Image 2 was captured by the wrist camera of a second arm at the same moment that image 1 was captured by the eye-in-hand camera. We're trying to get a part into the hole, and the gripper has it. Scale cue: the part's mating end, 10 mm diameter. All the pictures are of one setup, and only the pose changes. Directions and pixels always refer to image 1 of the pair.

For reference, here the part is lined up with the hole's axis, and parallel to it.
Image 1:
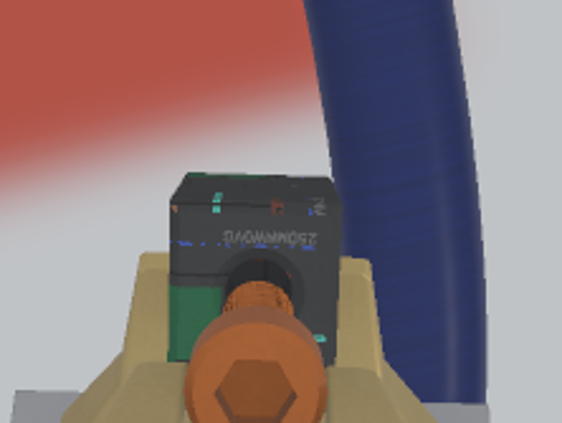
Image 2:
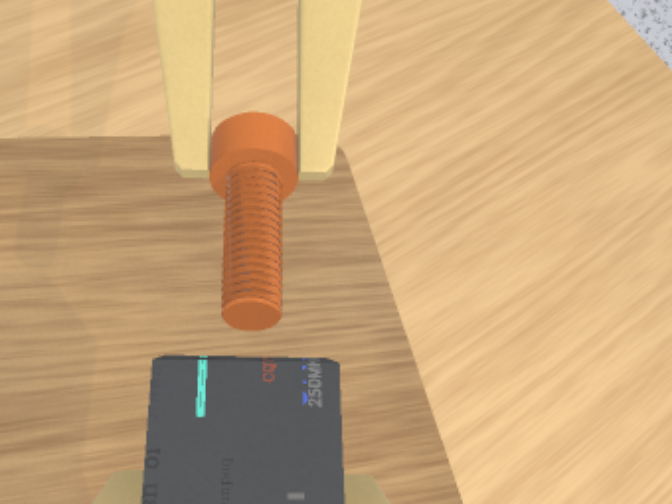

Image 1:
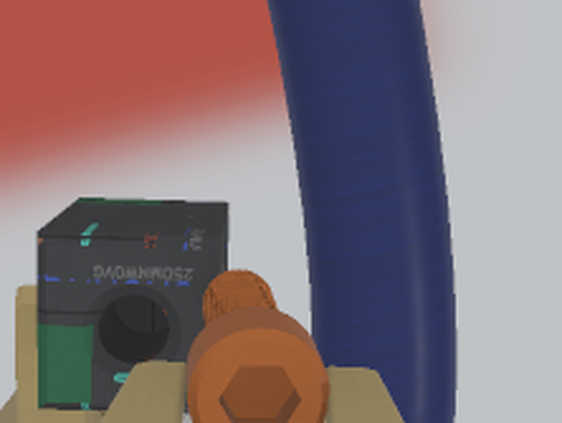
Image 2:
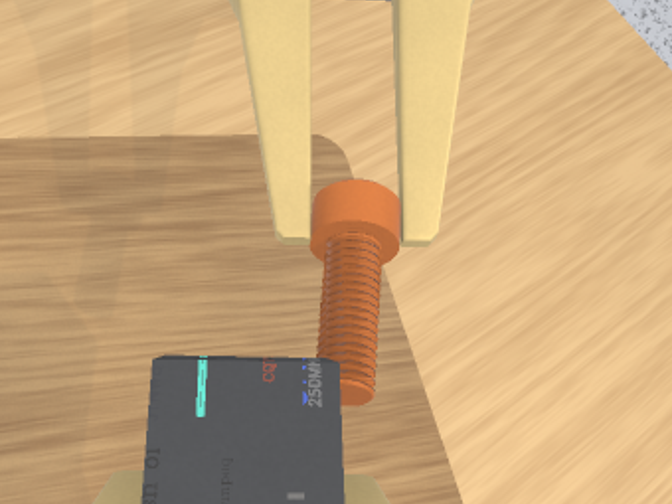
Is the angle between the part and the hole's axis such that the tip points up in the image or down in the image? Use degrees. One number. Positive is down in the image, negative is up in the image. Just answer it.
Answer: -4
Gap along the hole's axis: 2.1 mm

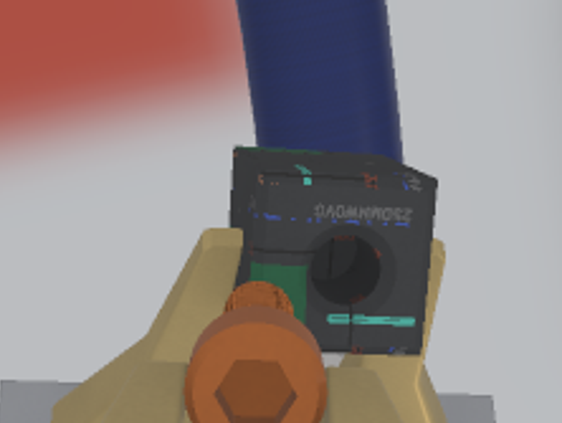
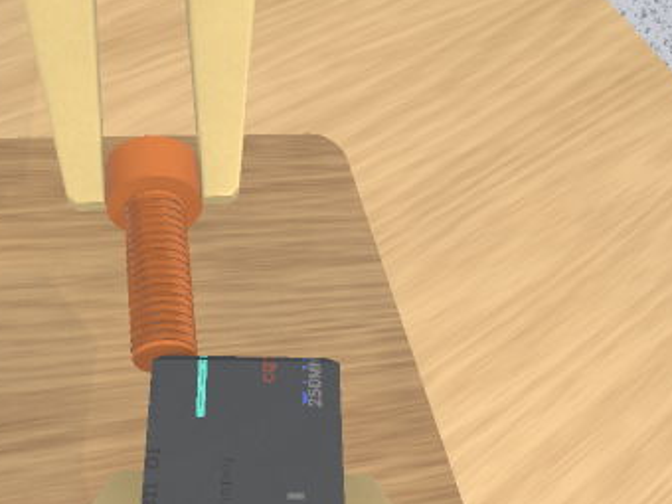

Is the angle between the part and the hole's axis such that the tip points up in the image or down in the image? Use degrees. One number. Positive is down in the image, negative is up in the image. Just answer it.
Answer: 0
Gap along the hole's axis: 1.7 mm

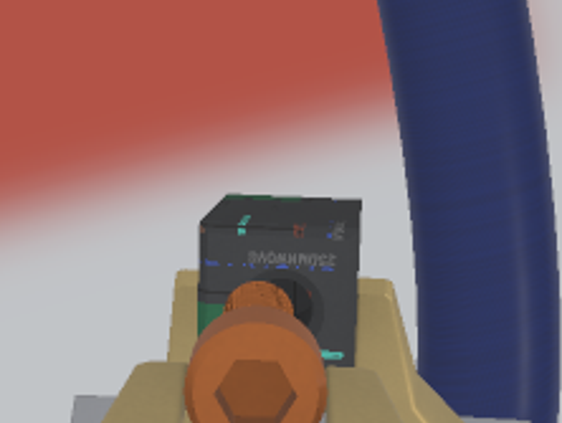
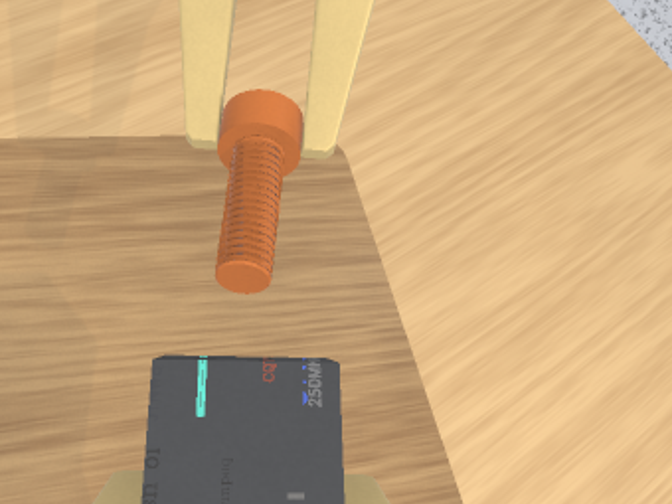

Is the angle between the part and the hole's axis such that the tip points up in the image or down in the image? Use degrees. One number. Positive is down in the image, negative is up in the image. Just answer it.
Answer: 0
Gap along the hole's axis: 23.6 mm

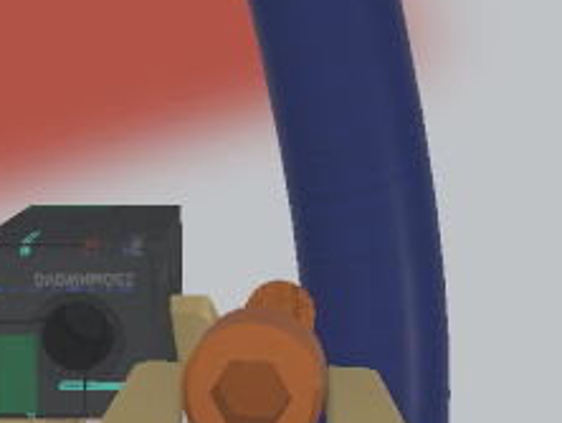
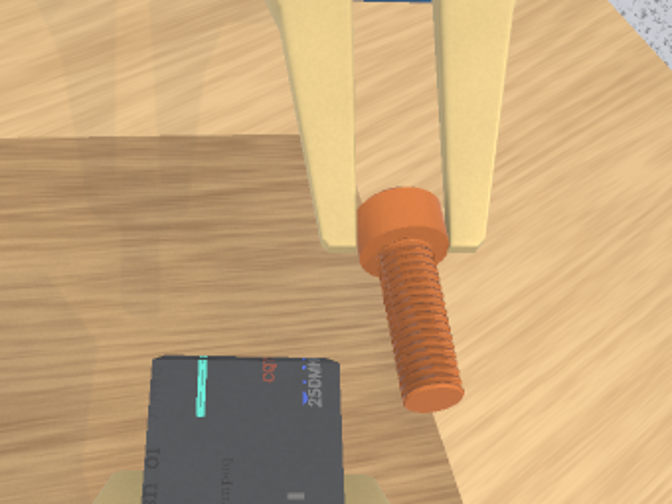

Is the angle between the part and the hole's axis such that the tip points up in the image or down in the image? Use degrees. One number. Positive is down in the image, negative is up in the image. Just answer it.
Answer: 0
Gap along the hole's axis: 0.8 mm

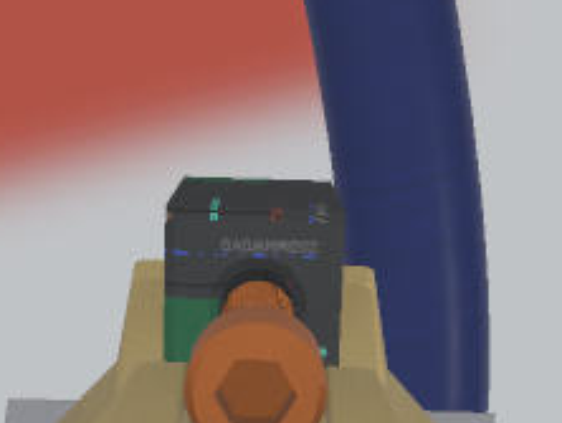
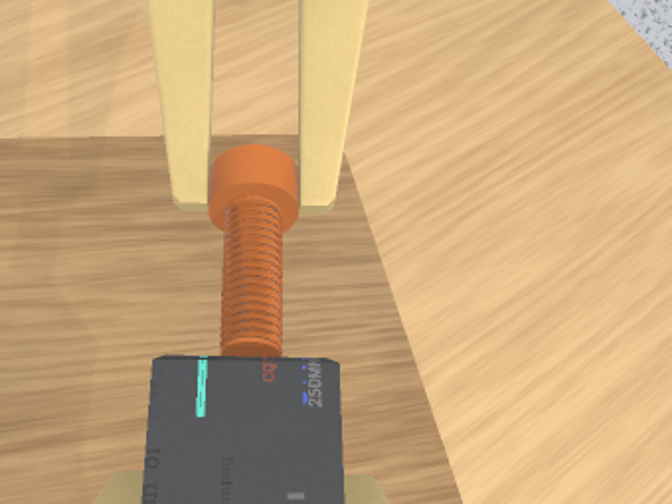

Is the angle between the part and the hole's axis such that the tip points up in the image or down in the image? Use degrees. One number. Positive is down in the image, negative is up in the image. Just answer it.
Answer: 0
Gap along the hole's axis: 6.0 mm
